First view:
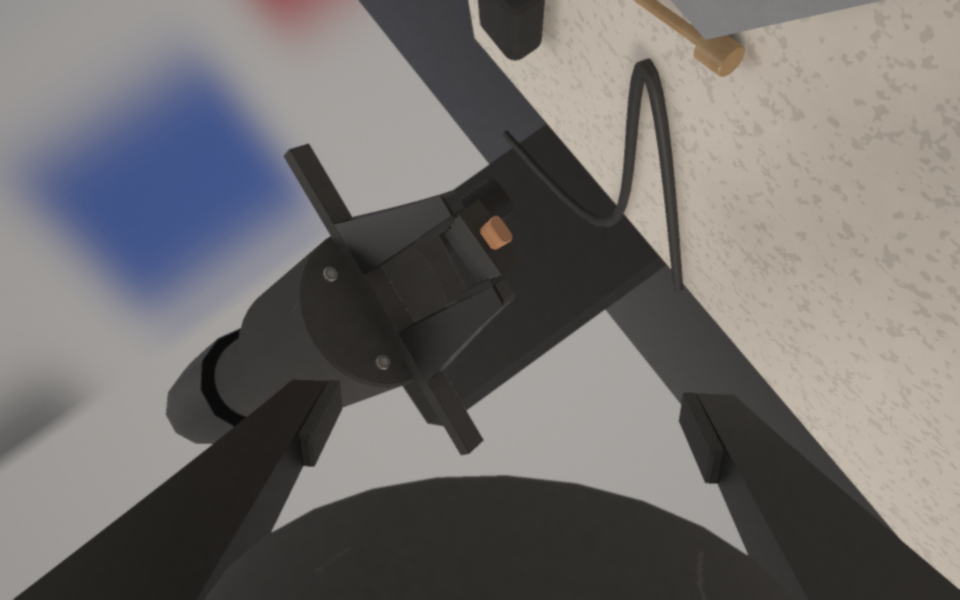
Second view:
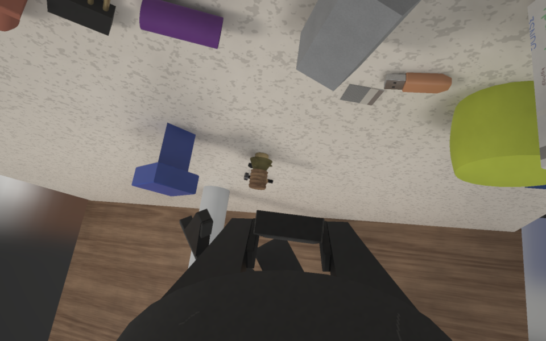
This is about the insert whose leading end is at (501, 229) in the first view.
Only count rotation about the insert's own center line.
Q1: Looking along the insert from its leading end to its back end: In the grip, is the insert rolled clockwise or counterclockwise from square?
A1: Counterclockwise
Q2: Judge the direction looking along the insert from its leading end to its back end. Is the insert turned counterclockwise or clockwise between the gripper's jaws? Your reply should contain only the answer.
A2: Counterclockwise
